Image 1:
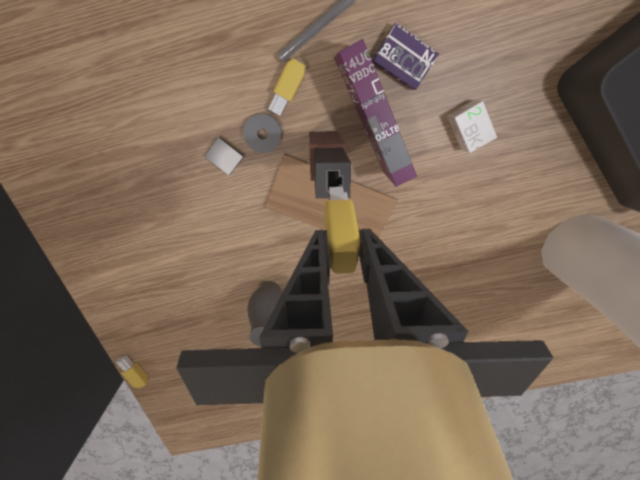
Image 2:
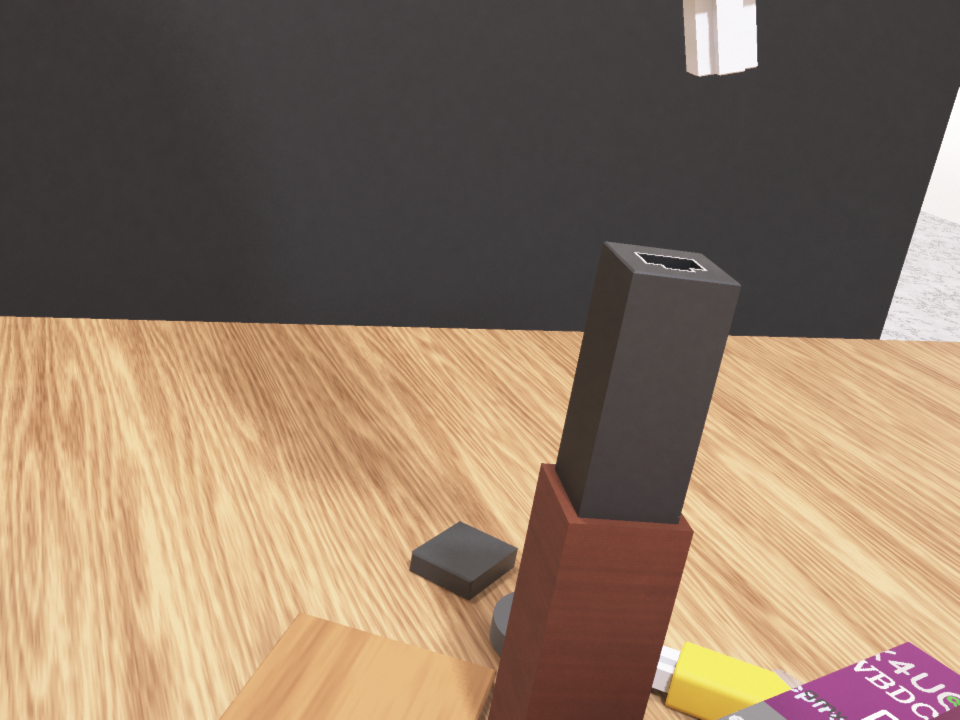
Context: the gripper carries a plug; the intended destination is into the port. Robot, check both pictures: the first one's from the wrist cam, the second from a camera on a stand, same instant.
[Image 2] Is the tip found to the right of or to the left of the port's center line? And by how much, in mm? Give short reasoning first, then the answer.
Tip at (721, 70), port at (670, 261)
Gap along the axis ≈ 38.1 mm
Pushed straight in, it lands at (675, 260)
Its miss has a component of 5.4 px to the right
Scale that way ≈ 4.99 px/mm
Offset = 5.4 / 4.99 = 1.1 mm
So: right, 1.1 mm

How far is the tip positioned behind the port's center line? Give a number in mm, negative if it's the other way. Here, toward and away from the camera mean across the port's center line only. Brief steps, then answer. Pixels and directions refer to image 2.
Image 2: tip at (721, 70), port at (670, 261)
Image 1: tip at (335, 196), port at (333, 180)
Let g be the gap along the axis, d the offset away from image 2's camera, and s the offset to the right in image 2
s ≈ 1.1 mm
In image 2 it looks 37.6 mm out along the axis: 0.97 g + 0.22 d = 37.6
In image 1 it looks -0.9 mm across the axis (right is positive): -0.79 d + 0.61 s = -0.9
Solving: g = 38.3 mm, d = 2.0 mm
So: 2.0

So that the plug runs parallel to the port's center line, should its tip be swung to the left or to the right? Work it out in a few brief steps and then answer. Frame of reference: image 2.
Tip at (721, 70)
10 mm back along its center line: (719, 15)
If it were straight, that would be at (734, 15)
The difference has a component of 14.8 px to the left
At about 5.39 px/mm, that's 14.8 / 5.39 = 2.7 mm
Its back end leans asin(2.7 / 10) = 16° that way, so its tip points to the right
So: left

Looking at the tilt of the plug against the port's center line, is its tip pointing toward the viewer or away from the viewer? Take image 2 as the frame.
away
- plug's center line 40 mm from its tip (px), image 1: (343, 251)
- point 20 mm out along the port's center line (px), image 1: (335, 190)
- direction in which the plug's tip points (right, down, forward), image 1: [-0.02, -0.65, 0.76]
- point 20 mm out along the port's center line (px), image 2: (693, 163)
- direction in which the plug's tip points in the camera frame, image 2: [0.13, 0.91, 0.39]
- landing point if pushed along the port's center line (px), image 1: (330, 178)
